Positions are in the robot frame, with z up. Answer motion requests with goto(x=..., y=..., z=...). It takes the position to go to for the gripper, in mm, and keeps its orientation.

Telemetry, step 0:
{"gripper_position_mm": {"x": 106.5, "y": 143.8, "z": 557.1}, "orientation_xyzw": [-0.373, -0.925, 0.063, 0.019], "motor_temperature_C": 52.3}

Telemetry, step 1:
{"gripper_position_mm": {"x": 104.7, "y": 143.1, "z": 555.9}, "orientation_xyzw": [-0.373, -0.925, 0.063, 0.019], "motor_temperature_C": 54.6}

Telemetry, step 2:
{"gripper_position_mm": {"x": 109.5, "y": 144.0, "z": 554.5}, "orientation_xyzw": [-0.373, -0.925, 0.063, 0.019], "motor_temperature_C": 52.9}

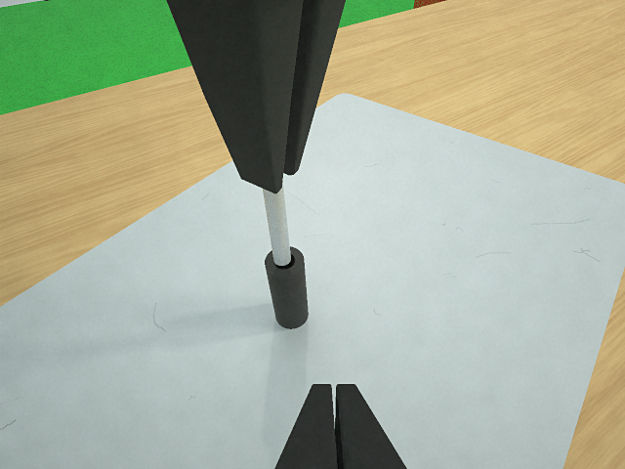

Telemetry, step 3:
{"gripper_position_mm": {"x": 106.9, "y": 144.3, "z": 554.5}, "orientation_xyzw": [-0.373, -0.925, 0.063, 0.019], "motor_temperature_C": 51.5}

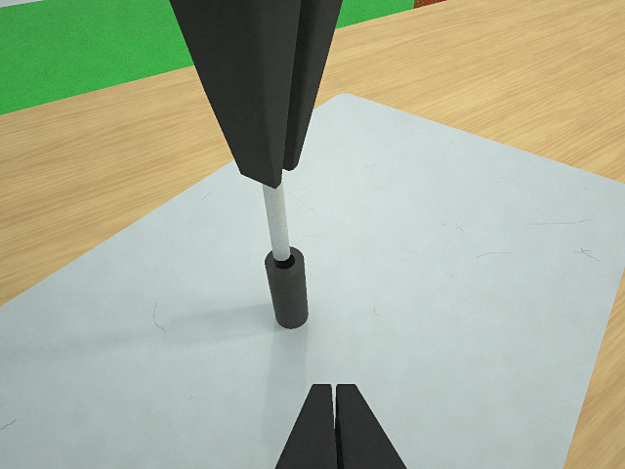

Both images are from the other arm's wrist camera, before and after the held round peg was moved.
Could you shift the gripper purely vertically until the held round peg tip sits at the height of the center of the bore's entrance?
goto(x=106.9, y=144.3, z=550.7)

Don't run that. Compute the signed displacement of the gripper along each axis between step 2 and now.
{"x": -2.6, "y": 0.3, "z": 0.0}
